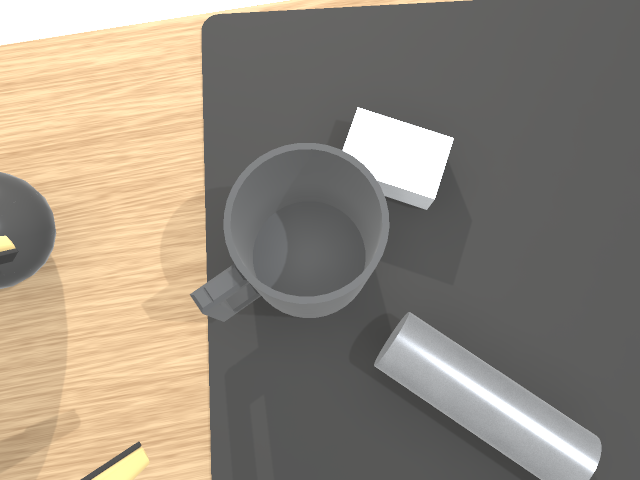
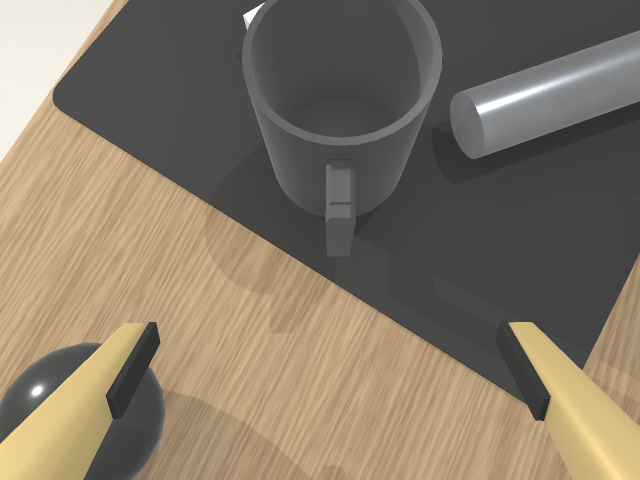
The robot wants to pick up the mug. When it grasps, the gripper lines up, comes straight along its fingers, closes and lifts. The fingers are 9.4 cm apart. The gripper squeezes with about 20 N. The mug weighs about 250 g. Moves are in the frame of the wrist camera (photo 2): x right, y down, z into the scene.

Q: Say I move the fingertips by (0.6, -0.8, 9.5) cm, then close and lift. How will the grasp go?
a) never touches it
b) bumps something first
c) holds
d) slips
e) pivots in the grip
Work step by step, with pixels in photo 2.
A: Open fingertips: (240, 276) and (432, 275)
Their height above the table: 4.4 cm
Way in: clear.
Between the pads: nothing. They close 1.6 cm to the side of it.
Answer: a
